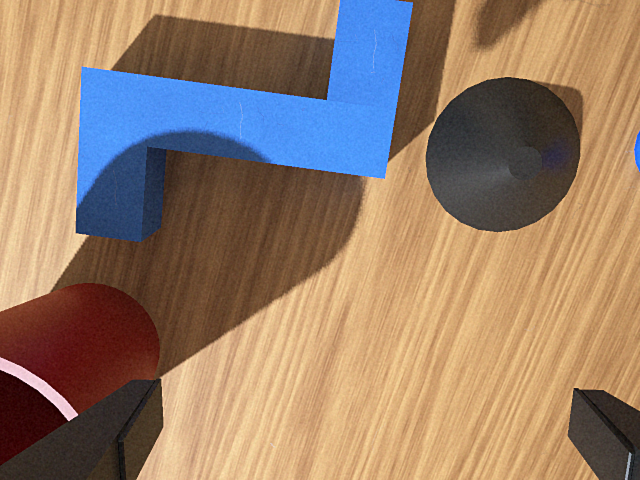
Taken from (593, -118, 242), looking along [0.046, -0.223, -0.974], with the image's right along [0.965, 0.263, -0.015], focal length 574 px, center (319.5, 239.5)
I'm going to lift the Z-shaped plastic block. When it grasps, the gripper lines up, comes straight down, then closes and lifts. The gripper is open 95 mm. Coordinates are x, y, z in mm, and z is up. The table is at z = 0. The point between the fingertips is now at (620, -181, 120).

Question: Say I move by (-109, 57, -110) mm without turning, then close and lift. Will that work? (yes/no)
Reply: no

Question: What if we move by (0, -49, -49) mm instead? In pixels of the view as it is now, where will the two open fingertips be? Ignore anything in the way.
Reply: (174, 455) and (457, 462)

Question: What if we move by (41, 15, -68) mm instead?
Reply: (341, 295) and (616, 301)

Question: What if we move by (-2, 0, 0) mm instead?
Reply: (155, 400) and (562, 409)

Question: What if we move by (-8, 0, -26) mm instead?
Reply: (161, 348) and (504, 356)

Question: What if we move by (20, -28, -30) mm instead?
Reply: (238, 451) and (559, 459)

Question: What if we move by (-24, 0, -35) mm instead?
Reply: (114, 322) and (441, 329)

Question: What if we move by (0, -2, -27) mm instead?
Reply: (188, 359) and (528, 366)

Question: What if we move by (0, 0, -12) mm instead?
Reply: (175, 379) and (551, 387)
